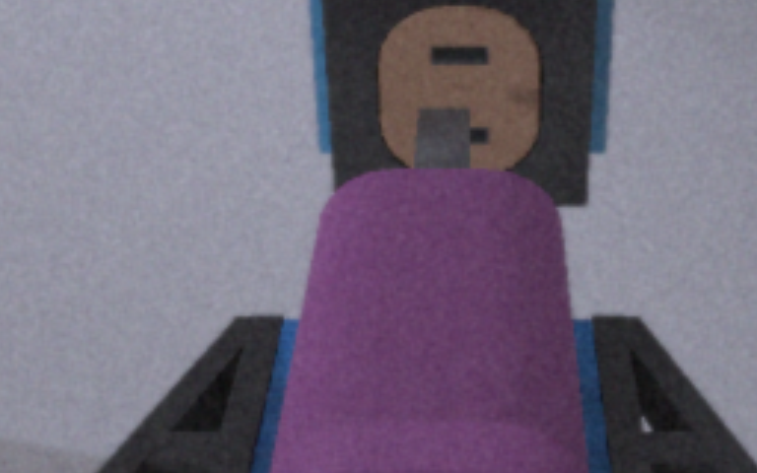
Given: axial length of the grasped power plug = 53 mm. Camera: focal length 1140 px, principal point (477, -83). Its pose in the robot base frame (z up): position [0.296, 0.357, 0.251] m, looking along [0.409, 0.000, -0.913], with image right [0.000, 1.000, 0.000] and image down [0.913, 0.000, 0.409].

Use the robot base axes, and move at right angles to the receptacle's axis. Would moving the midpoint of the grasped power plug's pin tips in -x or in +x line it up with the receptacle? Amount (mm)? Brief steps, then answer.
Move right ≈ 1.6 mm, along [0.04, 1.00, 0.00]
Move away from the camera ≈ -1.1 mm, along [1.00, -0.04, 0.00]
x: 1.6 × 0.04 + -1.1 × 1.0 = -1.0 mm
Answer: 1.0 mm -x
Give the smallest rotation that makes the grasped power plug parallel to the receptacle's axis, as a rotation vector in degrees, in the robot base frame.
[0, 0, 0]
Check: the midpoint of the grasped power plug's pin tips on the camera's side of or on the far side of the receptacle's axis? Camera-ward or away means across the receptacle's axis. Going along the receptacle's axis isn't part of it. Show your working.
Tip at (445, 155), receptacle at (459, 96)
Gap along the axis ≈ 11.6 mm
Pushed straight in, it lands at (447, 103)
Its miss has a component of 7.0 px away from the camera
Scale that way ≈ 6.38 px/mm
Offset = 7.0 / 6.38 = 1.1 mm
Answer: Far side
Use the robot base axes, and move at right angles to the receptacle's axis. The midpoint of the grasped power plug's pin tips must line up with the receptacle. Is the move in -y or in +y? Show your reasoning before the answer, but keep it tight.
Move right ≈ 1.6 mm, along [0.04, 1.00, 0.00]
Move away from the camera ≈ -1.1 mm, along [1.00, -0.04, 0.00]
y: 1.6 × 1.0 + -1.1 × -0.04 = 1.6 mm
Answer: +y
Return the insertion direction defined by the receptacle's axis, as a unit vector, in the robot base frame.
[0.00, 0.00, -1.00]
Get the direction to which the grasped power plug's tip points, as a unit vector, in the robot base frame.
[0.00, 0.00, -1.00]
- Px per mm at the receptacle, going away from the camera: 6.4
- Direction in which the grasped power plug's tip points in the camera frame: [0.00, -0.41, 0.91]
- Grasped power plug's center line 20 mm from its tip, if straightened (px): (440, 266)
